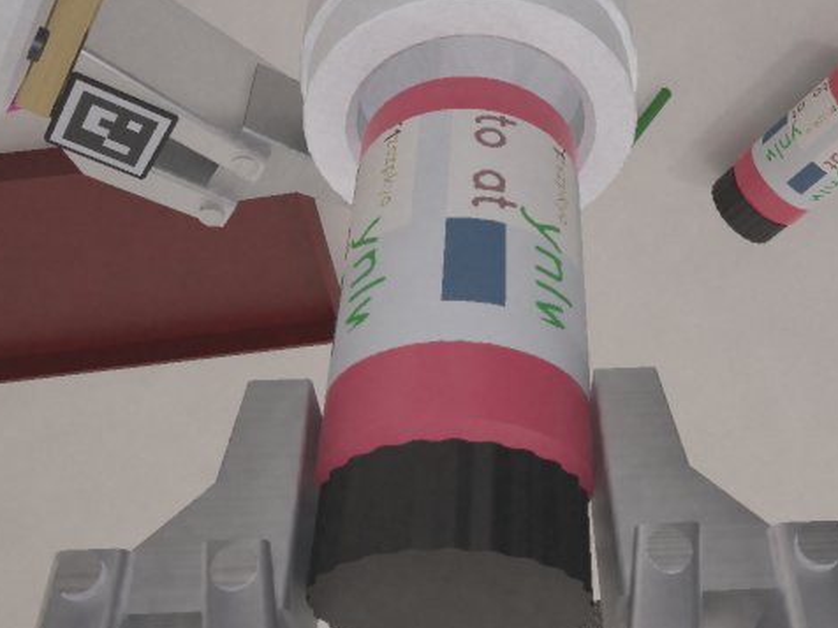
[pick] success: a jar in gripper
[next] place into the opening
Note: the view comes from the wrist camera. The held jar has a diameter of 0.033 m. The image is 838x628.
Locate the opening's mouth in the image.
[471, 135]
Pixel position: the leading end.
[469, 150]
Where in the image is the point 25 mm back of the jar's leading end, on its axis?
[464, 277]
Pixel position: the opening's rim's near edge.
[469, 43]
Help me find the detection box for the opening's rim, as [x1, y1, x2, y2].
[356, 43, 585, 211]
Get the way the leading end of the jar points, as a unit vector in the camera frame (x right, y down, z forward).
[0.00, -0.78, 0.63]
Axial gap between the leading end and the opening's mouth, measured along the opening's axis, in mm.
3 mm
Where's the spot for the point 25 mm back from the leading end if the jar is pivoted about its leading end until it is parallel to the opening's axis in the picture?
[472, 277]
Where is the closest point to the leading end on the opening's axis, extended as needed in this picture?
[471, 150]
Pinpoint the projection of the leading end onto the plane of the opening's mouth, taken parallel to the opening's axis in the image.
[469, 135]
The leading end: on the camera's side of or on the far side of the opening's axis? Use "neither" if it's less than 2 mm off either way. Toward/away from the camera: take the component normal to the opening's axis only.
neither
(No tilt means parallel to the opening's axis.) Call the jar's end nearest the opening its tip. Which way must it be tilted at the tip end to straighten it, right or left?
left
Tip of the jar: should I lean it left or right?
Left.
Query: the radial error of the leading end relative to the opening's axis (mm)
0
